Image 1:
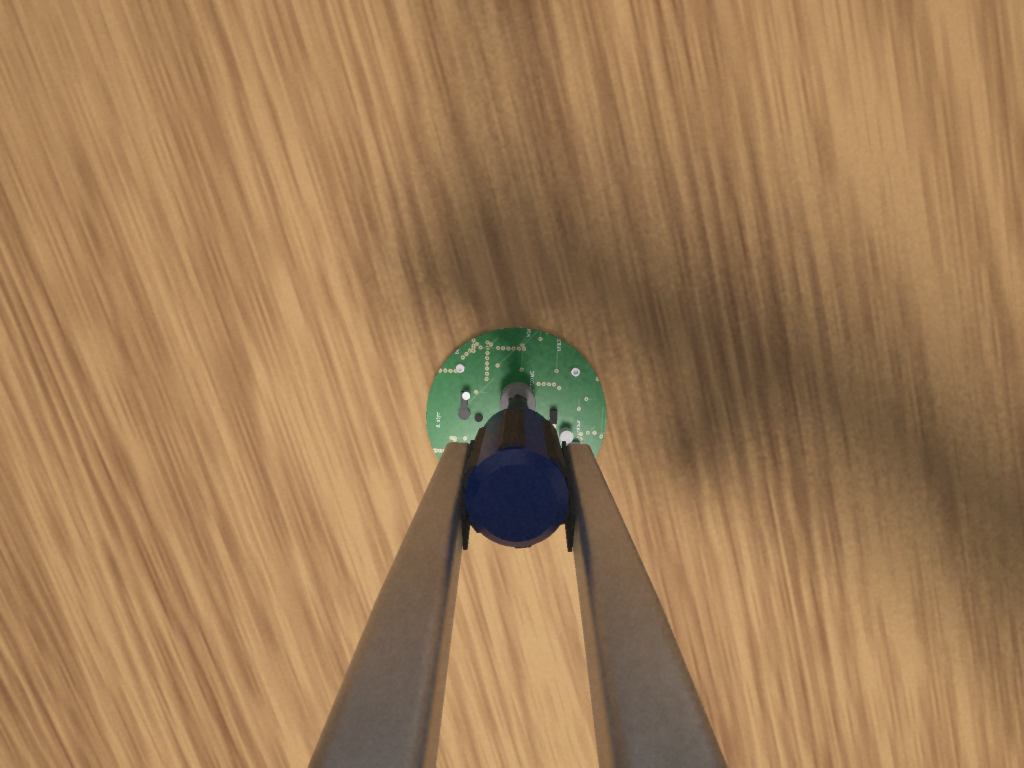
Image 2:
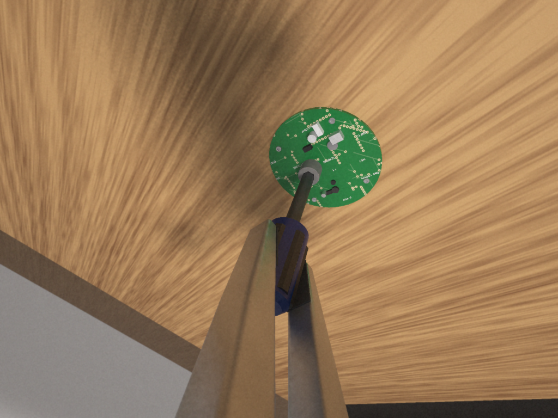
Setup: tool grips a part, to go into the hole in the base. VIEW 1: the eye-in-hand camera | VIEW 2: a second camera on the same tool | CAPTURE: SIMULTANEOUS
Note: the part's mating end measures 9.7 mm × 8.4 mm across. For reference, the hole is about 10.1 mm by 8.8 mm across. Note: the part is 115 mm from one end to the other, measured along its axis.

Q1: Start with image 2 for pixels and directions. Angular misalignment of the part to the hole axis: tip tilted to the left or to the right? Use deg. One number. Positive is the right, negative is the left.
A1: -1
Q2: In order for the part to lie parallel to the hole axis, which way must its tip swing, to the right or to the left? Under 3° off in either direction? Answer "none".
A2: none
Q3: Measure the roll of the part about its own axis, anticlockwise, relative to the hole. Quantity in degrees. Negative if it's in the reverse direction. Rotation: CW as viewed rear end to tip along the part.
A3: +1
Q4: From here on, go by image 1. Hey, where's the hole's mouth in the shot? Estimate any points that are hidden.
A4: x=517, y=404
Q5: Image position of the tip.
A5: x=518, y=404
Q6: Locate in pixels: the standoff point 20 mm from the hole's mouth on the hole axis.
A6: x=518, y=414
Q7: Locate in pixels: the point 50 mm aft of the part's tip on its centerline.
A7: x=517, y=433
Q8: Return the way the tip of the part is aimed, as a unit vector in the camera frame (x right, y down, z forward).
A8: [0.02, -0.17, 0.98]
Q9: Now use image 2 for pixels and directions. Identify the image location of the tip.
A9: x=308, y=176
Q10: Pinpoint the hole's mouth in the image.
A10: x=308, y=176
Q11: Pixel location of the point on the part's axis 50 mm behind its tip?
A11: x=293, y=218
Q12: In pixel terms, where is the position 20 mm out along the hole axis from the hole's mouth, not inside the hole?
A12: x=302, y=191
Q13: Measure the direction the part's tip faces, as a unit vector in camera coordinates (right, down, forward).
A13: [0.28, -0.64, 0.72]
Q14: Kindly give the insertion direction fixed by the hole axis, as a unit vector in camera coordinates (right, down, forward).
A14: [0.29, -0.63, 0.72]
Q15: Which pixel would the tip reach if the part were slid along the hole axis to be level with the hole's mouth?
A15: x=308, y=176
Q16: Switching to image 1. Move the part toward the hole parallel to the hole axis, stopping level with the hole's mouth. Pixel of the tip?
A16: x=518, y=404
